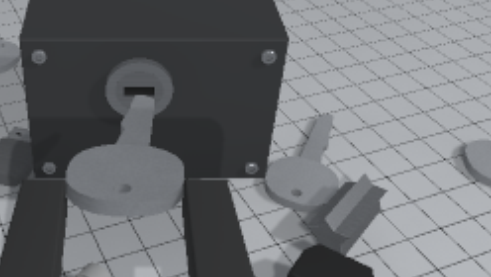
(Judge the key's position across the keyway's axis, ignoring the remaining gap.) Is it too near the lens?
Yes

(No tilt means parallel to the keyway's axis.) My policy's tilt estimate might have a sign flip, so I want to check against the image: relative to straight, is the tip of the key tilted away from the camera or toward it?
The tip is tilted away from the camera.

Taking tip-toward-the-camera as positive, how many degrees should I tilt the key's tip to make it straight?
13 degrees

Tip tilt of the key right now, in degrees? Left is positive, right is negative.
-5°

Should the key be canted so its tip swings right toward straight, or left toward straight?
Left

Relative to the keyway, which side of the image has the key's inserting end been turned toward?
Right
